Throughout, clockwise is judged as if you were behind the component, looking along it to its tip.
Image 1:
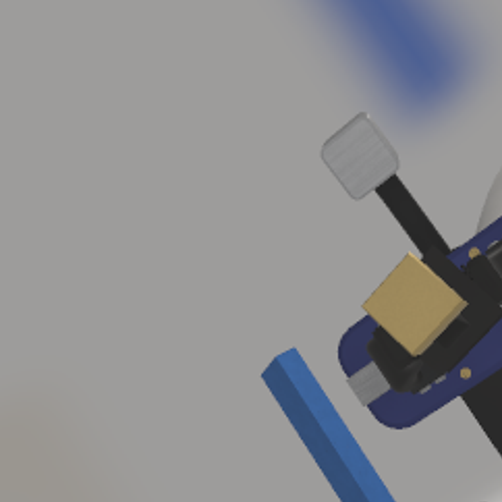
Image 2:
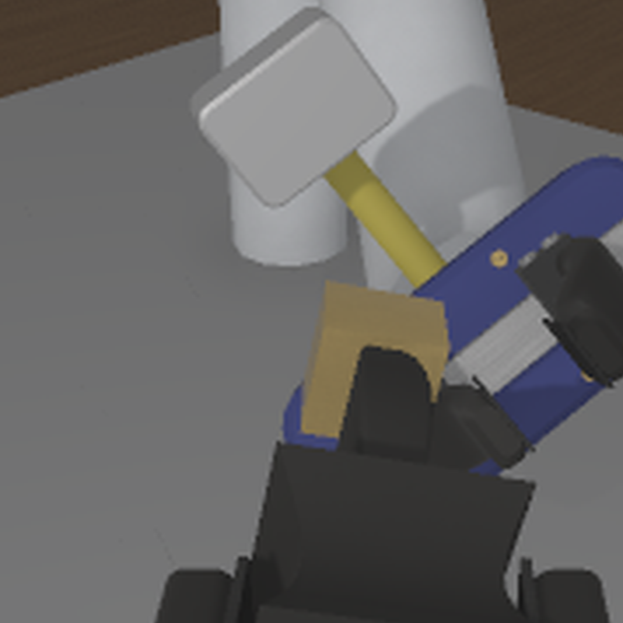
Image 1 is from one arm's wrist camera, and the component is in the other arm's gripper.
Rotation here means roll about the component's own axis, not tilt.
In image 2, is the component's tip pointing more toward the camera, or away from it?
away

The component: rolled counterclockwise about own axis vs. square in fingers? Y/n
no

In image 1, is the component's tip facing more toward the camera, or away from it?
toward
